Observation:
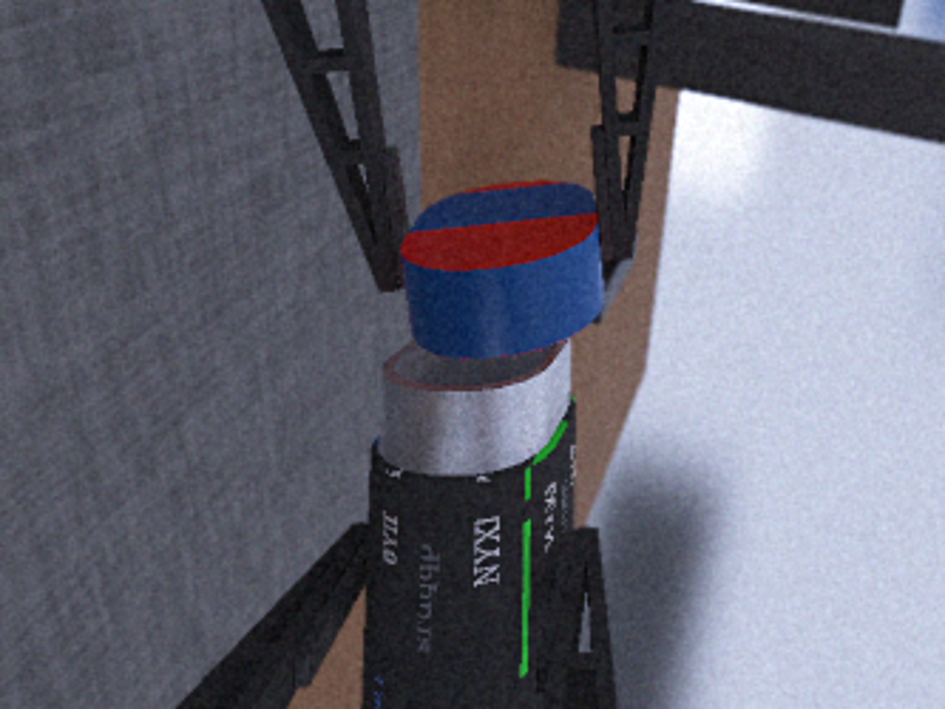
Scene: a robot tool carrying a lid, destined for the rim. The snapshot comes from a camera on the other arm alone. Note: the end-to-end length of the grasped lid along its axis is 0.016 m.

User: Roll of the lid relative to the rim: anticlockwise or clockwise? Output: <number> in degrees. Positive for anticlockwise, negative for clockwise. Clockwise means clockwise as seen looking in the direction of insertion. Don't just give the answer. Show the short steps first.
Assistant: Across its leading end, its midline runs from [420, 304] to [602, 283]
Matched to the rim, that would run from [427, 294] to [600, 293]
So it's rolled about 14° anticlockwise
Answer: 14
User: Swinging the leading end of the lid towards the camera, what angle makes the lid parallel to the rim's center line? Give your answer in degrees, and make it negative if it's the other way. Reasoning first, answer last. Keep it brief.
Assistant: If it were straight, the lid would be seen about 75° from end-on
It's seen about 65° from end-on
Its tail end leans 75 - 65 = 10° nearer to the camera, so its leading end points further from the camera
Answer: 10
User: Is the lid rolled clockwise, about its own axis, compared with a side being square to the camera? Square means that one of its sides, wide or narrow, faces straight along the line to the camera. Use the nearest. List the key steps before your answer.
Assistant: Across its leading end, its midline runs from [420, 304] to [602, 283]
Square to the camera, that would run from [418, 309] to [601, 278]
So it's rolled about 7° clockwise
Answer: yes
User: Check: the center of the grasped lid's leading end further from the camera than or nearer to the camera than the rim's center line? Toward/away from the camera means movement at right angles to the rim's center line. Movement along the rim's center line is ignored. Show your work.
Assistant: Leading end at [512, 293], rim at [482, 348]
Gap along the axis ≈ 8.5 mm
Pushed straight on, it lands at [511, 337]
Its miss has a component of 8.7 px further from the camera
Scale that way ≈ 1.73 px/mm
Offset = 8.7 / 1.73 = 5.0 mm
Answer: further
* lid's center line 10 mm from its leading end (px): [507, 245]
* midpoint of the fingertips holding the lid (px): [509, 269]
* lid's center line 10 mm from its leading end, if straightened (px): [513, 242]
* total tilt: 13°
